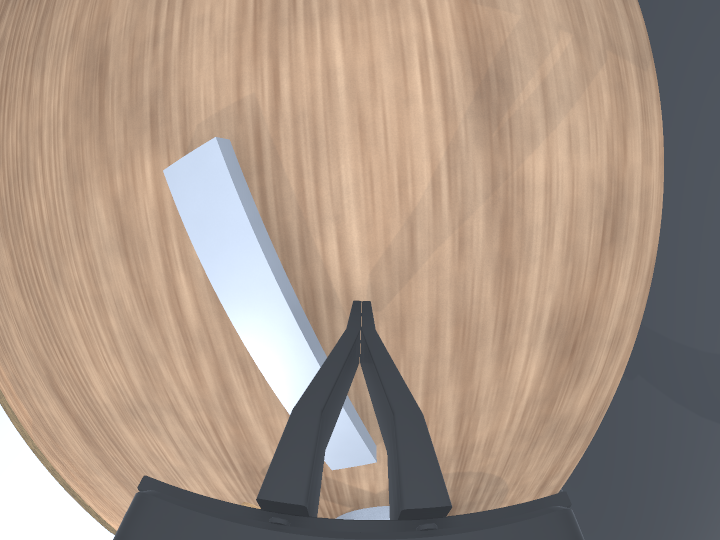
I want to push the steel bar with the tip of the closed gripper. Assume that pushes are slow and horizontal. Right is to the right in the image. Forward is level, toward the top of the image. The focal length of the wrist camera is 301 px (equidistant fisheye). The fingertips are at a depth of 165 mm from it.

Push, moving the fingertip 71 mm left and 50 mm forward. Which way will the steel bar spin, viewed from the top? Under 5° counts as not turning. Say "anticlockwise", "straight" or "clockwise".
anticlockwise

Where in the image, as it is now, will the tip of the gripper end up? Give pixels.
(228, 229)

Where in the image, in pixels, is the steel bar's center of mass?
(281, 342)

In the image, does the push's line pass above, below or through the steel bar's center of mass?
Above it
